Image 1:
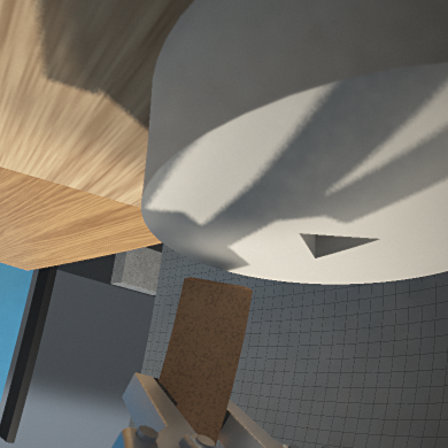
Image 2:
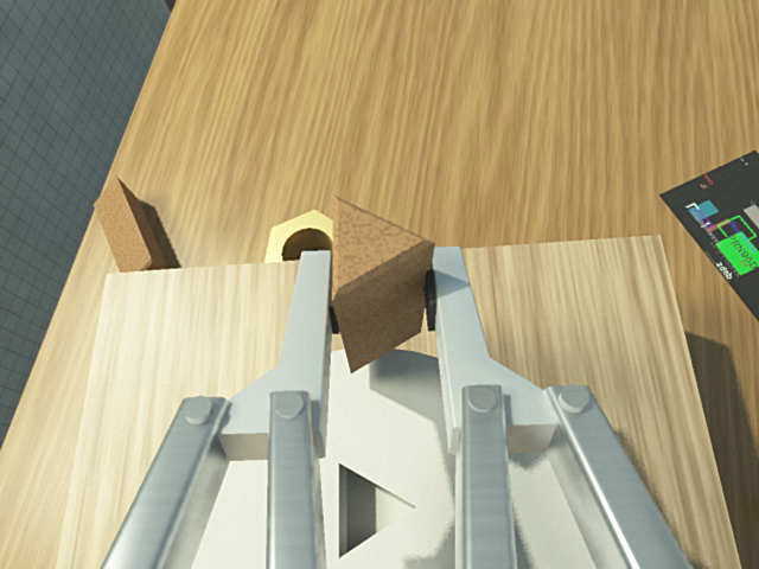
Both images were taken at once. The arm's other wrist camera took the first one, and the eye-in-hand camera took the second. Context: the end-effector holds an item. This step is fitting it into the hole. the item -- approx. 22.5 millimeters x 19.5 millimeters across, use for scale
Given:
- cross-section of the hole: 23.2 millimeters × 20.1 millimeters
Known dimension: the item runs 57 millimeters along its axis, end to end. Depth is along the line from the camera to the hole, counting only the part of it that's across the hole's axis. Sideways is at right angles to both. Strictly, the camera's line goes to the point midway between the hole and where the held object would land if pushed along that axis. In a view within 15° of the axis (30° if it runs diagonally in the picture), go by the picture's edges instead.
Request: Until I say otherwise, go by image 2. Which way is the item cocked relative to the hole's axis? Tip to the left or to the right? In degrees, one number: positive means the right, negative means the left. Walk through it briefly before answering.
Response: Tip at [374, 335]
50 mm back along its center line: [367, 257]
If it were straight, that would be at [345, 258]
The difference has a component of 22.5 px to the right
At about 4.99 px/mm, that's 22.5 / 4.99 = 4.5 mm
Its rear end leans asin(4.5 / 50) = 5° that way, so its tip points to the left
=> -5
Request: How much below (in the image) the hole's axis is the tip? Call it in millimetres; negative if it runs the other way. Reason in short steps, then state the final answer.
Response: Tip at [374, 335], hole at [364, 508]
Gap along the axis ≈ 5.0 mm
Pushed straight in, it lands at [376, 340]
Its miss has a component of 167.3 px toward the top of the picture
Scale that way ≈ 3.73 px/mm
Offset = 167.3 / 3.73 = 44.9 mm
=> -44.9
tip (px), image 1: [216, 285]
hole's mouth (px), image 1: [332, 244]
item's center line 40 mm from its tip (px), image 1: [186, 409]
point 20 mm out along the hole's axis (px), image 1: [329, 326]
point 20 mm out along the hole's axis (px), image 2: [352, 505]
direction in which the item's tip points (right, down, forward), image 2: [0.02, 0.39, 0.92]
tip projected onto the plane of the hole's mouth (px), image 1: [218, 270]
